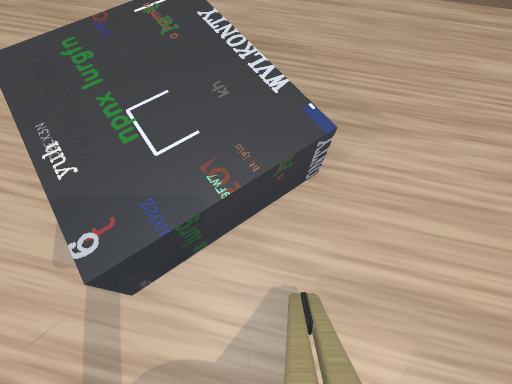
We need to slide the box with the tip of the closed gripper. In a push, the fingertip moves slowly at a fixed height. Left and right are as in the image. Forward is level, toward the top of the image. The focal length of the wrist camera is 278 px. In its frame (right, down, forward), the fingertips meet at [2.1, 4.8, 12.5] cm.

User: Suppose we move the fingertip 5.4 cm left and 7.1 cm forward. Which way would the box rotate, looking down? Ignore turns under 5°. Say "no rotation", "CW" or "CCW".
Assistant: no rotation

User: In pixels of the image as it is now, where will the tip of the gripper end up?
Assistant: [197, 161]

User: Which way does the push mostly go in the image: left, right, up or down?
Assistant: up
